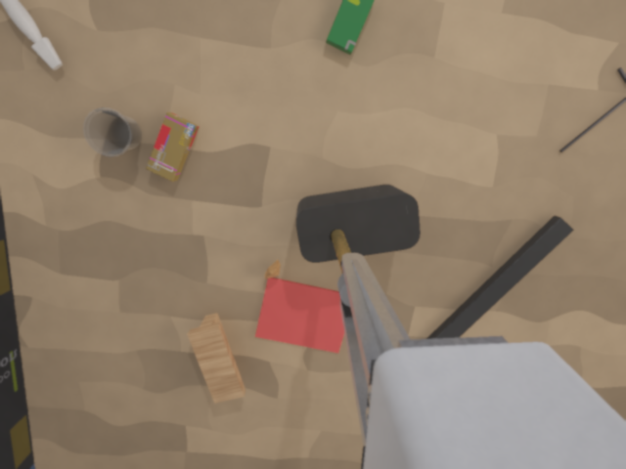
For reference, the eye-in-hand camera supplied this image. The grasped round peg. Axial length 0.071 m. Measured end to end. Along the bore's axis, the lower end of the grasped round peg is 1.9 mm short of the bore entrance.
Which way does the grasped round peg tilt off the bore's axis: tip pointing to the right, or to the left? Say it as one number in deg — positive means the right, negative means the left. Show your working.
Tip at (337, 235)
20 mm back along its center line: (341, 248)
If it were straight, that would be at (340, 244)
The difference has a component of 0.0 px to the left
At about 1.6 px/mm, that's 0.0 / 1.6 = 0.0 mm
Its tail end leans asin(0.0 / 20) = 0° that way
Answer: 0

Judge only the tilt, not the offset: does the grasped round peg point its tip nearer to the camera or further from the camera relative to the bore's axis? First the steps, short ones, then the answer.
Tip at (337, 235)
20 mm back along its center line: (341, 248)
If it were straight, that would be at (340, 244)
The difference has a component of 4.4 px further from the camera
At about 1.51 px/mm, that's 4.4 / 1.51 = 2.9 mm
Its tail end leans asin(2.9 / 20) = 8° that way, so its tip points nearer to the camera
Answer: nearer

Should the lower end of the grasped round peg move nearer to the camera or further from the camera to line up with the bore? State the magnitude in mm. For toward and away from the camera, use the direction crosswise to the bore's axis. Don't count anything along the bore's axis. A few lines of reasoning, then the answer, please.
Tip at (337, 235), bore at (337, 236)
Gap along the axis ≈ 1.9 mm
Pushed straight in, it lands at (337, 234)
Its miss has a component of 2.0 px nearer to the camera
Scale that way ≈ 1.39 px/mm
Offset = 2.0 / 1.39 = 1.4 mm
Answer: 1.4 mm further
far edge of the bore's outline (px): (339, 243)
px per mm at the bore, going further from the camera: 1.4
